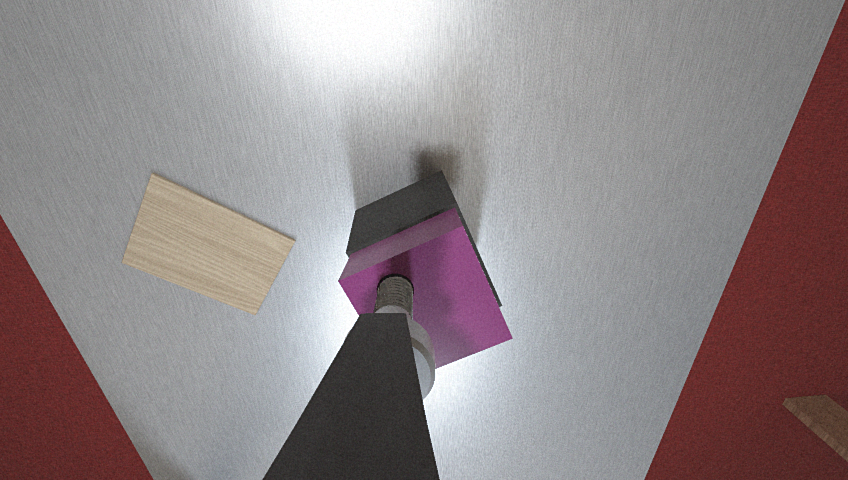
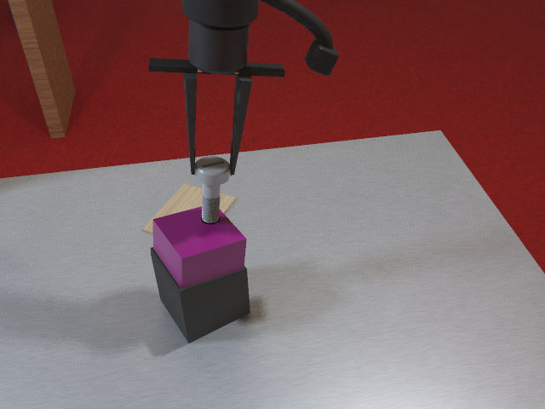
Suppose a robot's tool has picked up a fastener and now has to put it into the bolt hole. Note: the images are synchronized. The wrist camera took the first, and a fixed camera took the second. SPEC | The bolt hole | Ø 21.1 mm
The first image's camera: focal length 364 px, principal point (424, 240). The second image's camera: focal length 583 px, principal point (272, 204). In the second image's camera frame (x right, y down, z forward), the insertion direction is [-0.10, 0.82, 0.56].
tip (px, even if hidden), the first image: (395, 291)
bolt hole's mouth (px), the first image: (395, 290)
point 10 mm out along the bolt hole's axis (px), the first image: (394, 299)
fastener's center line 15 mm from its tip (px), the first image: (394, 305)
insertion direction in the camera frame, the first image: [-0.02, -0.32, 0.95]
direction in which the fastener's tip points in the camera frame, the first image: [-0.02, -0.32, 0.95]
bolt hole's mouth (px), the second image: (210, 218)
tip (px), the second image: (210, 218)
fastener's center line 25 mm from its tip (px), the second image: (211, 199)
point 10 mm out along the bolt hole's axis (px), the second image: (210, 211)
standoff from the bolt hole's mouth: 0.001 m
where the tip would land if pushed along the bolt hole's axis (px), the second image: (210, 219)
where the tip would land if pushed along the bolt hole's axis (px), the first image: (395, 290)
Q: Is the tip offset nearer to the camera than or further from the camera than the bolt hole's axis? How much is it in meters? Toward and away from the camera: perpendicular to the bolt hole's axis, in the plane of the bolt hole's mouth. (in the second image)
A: 0.000 m
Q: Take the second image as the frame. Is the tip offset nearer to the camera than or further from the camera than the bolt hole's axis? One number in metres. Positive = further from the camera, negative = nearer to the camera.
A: 0.000
